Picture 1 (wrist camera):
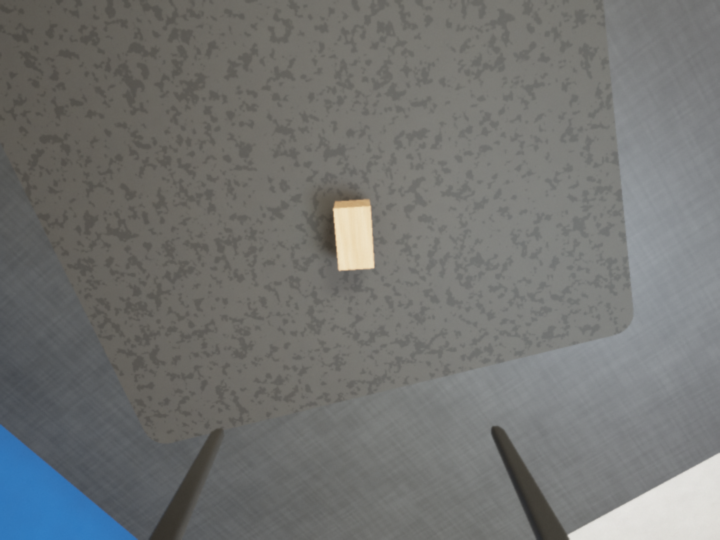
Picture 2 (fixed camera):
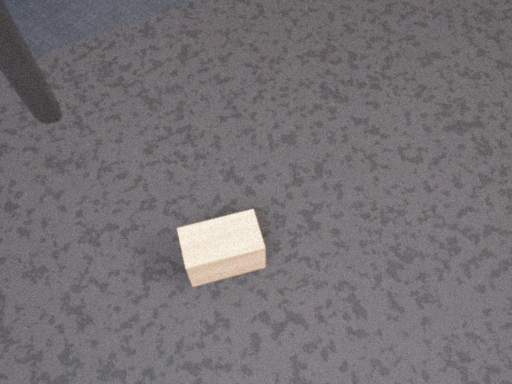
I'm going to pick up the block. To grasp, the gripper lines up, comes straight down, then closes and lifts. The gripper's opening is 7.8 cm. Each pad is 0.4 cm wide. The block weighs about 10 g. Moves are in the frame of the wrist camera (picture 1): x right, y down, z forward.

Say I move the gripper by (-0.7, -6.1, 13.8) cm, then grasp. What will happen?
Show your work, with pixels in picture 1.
Open fingertips: (280, 247) and (413, 246)
Their height above the table: 1.3 cm
Way in: clear.
The fingers overlap it by 1.0 cm from their tips.
Width at the pads: 2.0 cm
Once gripped, the pads press on it head-on.
Weight: about 10 g
Center of mass: (354, 234), 0.7 cm horizontally from the middle of where it's gripped
The pads can hold that.
Answer: It's held firmly, and lifts cleanly.

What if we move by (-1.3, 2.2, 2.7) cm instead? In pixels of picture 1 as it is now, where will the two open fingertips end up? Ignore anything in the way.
(208, 468) and (431, 466)

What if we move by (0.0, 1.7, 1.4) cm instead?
(236, 469) and (478, 467)

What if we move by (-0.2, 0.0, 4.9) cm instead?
(256, 389) and (451, 387)

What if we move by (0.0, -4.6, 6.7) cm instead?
(269, 272) and (447, 271)

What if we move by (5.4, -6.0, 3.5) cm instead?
(399, 235) and (611, 233)

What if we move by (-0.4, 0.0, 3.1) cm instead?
(238, 402) and (455, 400)

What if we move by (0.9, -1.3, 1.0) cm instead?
(260, 381) and (509, 378)

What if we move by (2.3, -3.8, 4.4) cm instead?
(317, 294) and (519, 293)
